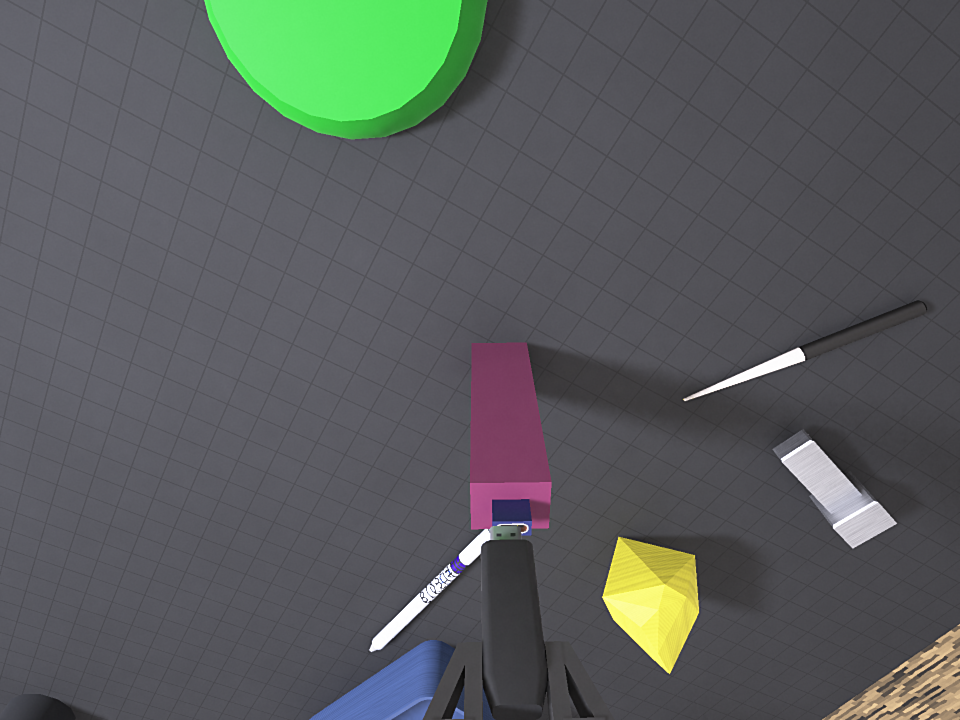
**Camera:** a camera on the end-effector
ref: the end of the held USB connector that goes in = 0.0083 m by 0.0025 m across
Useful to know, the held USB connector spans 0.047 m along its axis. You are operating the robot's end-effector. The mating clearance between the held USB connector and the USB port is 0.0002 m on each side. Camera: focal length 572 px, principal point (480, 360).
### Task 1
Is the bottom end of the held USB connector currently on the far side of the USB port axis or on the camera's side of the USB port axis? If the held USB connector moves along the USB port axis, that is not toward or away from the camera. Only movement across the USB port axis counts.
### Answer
Camera's side
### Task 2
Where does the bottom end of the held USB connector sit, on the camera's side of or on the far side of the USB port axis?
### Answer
Camera's side
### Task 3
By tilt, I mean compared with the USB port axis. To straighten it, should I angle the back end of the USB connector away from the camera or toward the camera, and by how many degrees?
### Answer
Toward the camera, 2 degrees
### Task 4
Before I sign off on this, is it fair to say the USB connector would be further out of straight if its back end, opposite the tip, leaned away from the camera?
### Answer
Yes
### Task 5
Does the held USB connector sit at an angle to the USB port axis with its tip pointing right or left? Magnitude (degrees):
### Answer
0 deg
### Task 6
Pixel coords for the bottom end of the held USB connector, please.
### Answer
(505, 528)
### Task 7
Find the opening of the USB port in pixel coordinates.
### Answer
(512, 528)
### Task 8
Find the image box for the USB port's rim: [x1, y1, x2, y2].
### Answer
[497, 524, 526, 532]
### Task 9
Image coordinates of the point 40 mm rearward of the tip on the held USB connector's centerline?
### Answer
(514, 676)
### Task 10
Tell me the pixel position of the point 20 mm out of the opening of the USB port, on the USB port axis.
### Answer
(516, 585)
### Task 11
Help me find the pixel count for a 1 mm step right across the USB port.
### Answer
3.5
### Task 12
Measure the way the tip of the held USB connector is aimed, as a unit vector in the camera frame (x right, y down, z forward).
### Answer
[-0.01, -0.51, 0.86]
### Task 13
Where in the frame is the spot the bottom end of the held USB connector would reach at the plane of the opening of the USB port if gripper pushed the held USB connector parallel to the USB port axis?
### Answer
(503, 503)
